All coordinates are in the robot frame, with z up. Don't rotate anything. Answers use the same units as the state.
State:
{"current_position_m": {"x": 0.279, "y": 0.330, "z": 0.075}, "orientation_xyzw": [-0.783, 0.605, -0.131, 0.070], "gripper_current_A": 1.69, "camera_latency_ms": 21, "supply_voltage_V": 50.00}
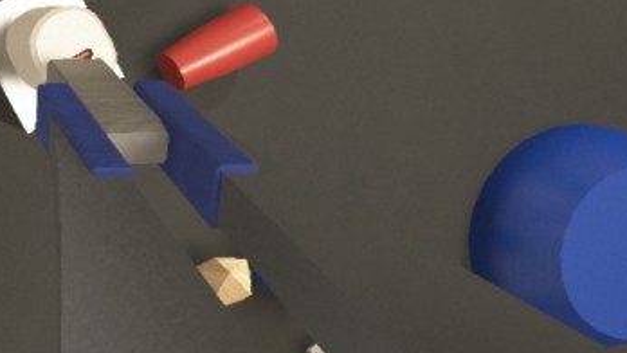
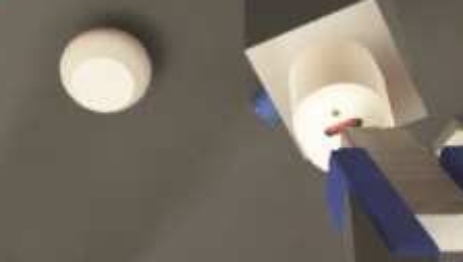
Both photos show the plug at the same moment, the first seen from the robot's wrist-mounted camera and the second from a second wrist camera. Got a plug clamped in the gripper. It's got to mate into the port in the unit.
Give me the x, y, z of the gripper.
{"x": 0.279, "y": 0.330, "z": 0.075}

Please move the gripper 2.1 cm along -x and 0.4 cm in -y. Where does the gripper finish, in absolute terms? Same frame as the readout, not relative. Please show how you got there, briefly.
Now at {"x": 0.279, "y": 0.330, "z": 0.075}
Move by {"x": -0.021, "y": -0.004, "z": 0.000}
x: 0.279 - 0.021 = 0.258
y: 0.330 - 0.004 = 0.326
z: 0.075 + 0.000 = 0.075
Answer: {"x": 0.258, "y": 0.326, "z": 0.075}
